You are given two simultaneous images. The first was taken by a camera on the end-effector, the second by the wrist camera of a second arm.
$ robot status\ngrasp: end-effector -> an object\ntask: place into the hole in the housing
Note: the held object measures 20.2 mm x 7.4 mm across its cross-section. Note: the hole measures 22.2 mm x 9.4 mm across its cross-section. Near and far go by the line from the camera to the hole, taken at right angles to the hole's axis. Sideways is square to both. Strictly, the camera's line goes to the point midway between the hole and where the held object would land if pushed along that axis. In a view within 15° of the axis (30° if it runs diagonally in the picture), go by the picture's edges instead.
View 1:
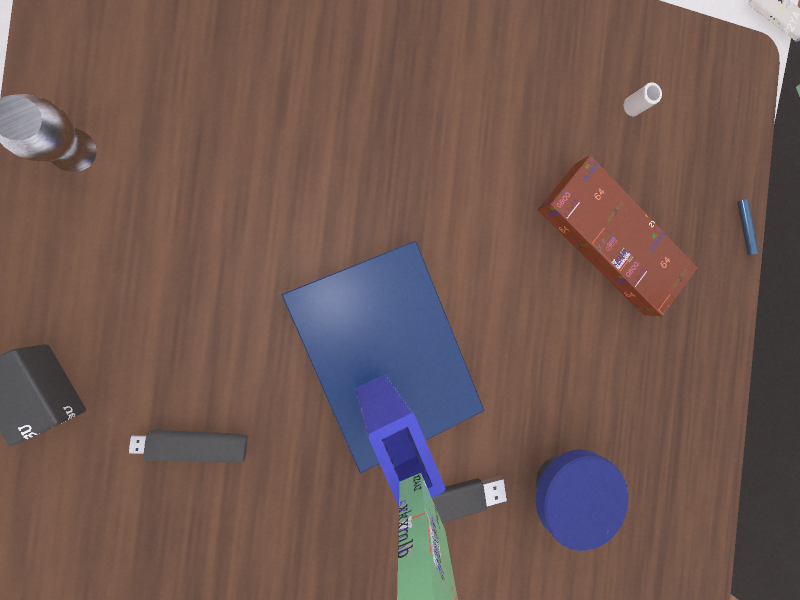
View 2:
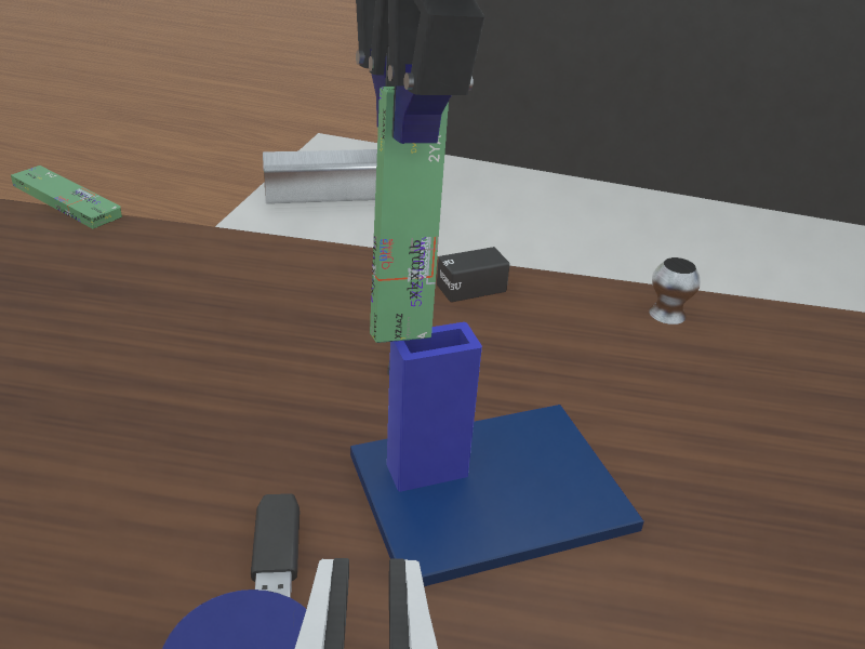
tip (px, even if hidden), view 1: (422, 505)
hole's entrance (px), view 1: (407, 463)
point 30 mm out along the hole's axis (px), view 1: (431, 515)
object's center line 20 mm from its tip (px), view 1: (426, 545)
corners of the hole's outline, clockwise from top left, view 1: (381, 439), (407, 426), (433, 486), (407, 499)
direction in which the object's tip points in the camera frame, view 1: [0.00, 0.00, 1.00]
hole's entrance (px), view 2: (436, 340)
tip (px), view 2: (400, 336)
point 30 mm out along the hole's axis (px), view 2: (441, 268)
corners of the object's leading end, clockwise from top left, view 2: (372, 335), (423, 331), (428, 338), (377, 342)
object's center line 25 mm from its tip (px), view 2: (404, 269)
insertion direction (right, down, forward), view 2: [-0.05, 0.82, 0.57]
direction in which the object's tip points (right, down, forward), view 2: [-0.06, 0.91, 0.40]
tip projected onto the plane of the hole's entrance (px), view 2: (400, 344)
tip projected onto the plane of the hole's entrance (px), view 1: (419, 499)
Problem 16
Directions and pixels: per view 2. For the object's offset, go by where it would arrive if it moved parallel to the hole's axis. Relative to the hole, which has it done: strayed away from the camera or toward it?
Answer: toward
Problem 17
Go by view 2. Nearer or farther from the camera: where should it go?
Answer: farther
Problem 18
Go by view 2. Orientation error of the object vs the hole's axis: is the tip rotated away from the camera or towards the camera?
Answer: towards
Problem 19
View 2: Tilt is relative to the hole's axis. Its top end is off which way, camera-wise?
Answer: Away from the camera.
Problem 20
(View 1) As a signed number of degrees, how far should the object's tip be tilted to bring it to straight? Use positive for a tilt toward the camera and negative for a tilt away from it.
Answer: +5°
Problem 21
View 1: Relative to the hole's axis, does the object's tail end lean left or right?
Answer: left
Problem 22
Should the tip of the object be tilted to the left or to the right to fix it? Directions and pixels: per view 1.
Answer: The tip should be tilted to the left.
